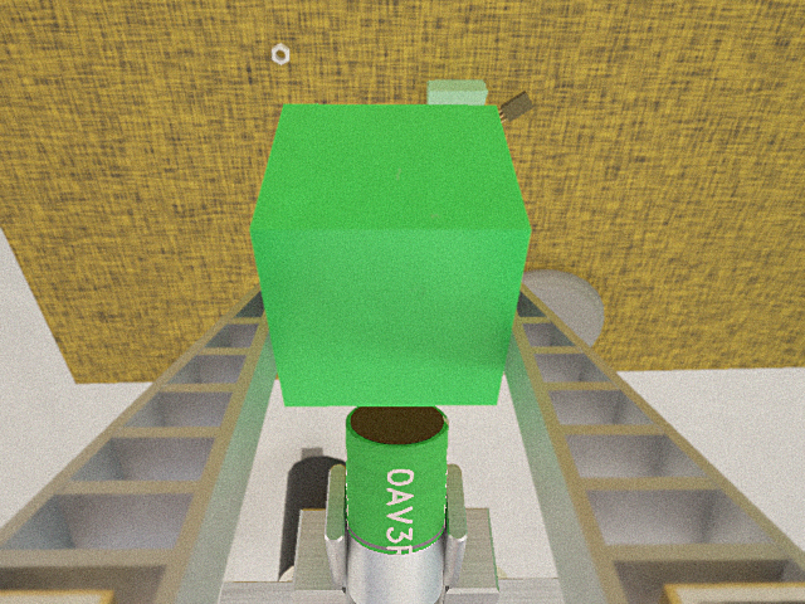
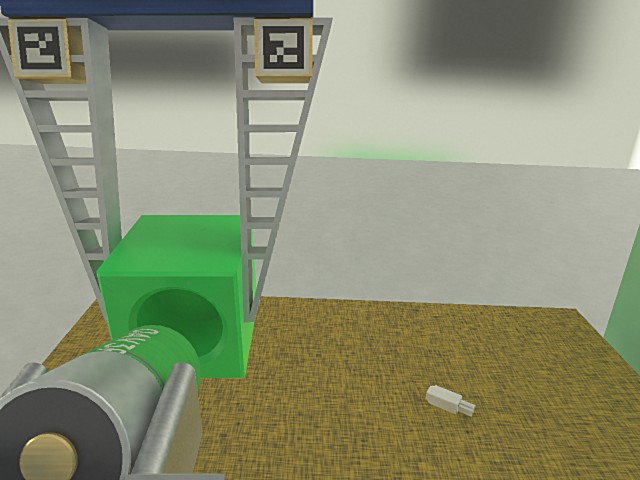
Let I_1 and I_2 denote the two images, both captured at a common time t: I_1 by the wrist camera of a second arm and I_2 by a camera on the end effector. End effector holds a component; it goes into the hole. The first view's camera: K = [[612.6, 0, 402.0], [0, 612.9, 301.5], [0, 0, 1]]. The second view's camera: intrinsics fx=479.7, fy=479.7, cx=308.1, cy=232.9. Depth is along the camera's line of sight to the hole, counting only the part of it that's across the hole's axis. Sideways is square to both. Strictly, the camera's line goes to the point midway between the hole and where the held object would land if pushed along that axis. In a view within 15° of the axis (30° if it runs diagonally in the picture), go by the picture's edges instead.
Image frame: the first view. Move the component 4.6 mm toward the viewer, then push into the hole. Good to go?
Not yet. That move goes the wrong way. Tilt the component's rear end 26 degrees away from the viewer, pivoting on its tip. Move the component 4.6 mm away from the viewer. Then push it straight in.
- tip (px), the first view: (397, 419)
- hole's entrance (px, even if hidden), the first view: (397, 335)
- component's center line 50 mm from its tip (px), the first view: (395, 582)
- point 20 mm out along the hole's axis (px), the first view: (396, 390)
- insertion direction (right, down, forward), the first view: [0.01, -0.73, -0.69]
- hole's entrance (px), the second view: (178, 329)
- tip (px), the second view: (152, 373)
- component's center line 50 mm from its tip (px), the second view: (50, 459)
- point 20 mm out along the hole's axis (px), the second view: (161, 372)
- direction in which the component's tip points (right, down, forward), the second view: [0.01, 0.01, 1.00]
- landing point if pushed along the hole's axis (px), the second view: (176, 317)
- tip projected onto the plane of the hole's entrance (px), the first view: (397, 350)
